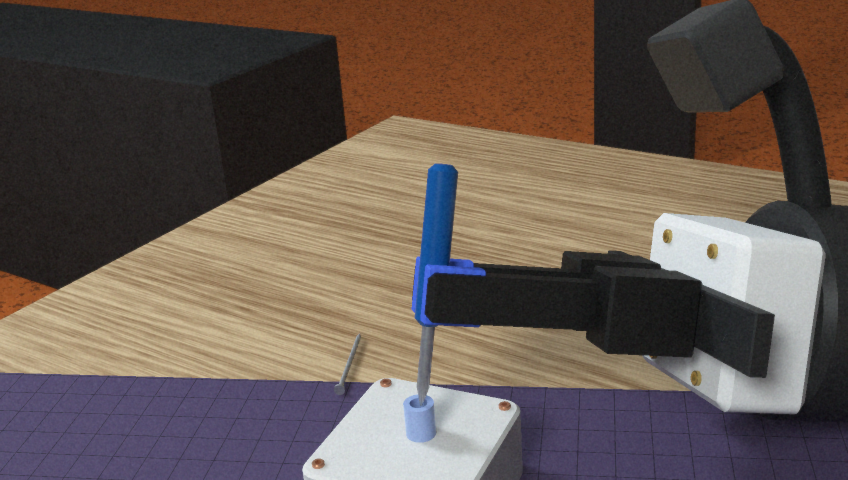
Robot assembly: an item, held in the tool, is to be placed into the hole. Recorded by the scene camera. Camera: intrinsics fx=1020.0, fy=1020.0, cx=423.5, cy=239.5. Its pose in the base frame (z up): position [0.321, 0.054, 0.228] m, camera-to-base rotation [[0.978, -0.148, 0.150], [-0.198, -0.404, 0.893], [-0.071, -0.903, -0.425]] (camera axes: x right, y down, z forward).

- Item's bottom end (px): (421, 405)
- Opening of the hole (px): (418, 402)
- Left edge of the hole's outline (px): (409, 403)
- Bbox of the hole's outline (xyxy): [409, 397, 427, 408]
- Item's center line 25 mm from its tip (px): (428, 330)
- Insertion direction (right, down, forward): [0.07, 0.90, 0.42]
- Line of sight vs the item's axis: 73 degrees
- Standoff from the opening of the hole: 0.3 mm
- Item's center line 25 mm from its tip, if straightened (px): (415, 339)
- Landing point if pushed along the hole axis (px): (421, 406)

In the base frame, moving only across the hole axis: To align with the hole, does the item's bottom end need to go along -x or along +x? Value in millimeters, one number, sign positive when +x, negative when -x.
-0.5

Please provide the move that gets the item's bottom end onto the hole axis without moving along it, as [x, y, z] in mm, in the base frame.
[-0.5, 2.2, 0.0]

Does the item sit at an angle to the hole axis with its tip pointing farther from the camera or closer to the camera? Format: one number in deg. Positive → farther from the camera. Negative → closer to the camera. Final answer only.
-17

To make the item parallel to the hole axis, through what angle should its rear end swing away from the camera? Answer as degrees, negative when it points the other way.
-17

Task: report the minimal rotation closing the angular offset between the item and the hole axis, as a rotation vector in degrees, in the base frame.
[16, -13, 0]

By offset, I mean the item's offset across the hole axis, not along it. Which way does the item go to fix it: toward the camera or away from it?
Away from the camera, 2.1 mm.

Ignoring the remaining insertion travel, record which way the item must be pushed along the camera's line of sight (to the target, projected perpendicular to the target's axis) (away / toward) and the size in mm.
Away, 2.1 mm
